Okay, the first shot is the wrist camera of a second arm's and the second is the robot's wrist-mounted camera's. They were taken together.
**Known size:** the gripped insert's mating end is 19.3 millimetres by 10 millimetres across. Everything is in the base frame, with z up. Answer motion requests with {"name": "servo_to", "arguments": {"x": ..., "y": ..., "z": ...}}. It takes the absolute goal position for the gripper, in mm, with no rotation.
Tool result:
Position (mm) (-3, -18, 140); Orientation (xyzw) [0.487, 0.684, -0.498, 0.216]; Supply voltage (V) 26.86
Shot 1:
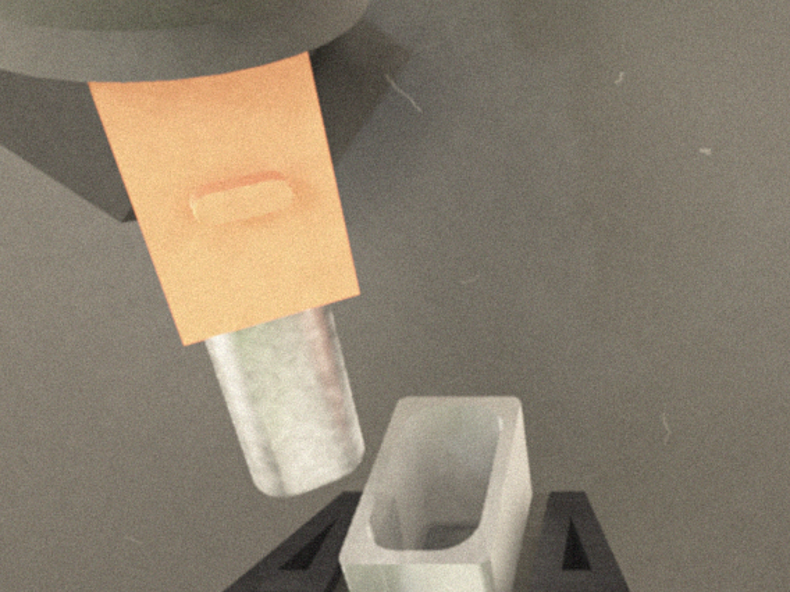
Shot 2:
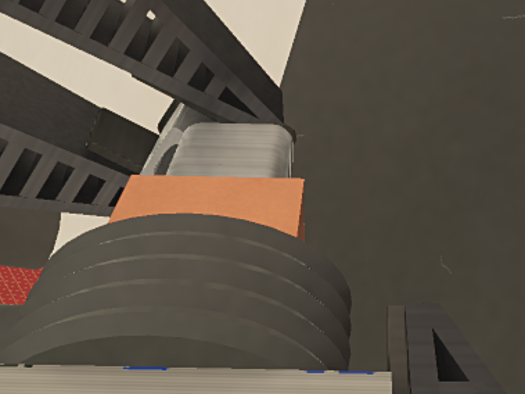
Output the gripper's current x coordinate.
-3 mm

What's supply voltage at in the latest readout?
26.86 V
